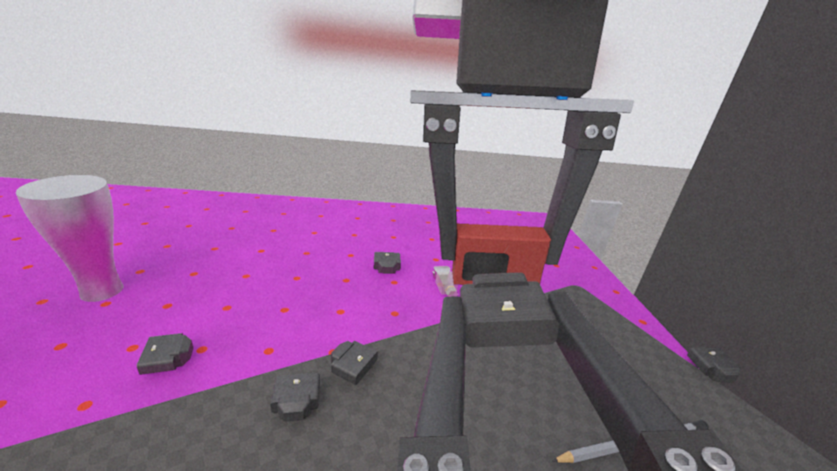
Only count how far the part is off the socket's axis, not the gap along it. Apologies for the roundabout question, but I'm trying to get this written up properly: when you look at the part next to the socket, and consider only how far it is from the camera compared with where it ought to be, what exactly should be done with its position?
Move it farther from the camera
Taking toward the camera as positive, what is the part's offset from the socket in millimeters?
10 mm
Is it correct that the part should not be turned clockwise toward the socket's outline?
No
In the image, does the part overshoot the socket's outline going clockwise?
No.
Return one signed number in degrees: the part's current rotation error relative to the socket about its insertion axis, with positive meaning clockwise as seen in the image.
-6
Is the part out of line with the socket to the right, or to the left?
right
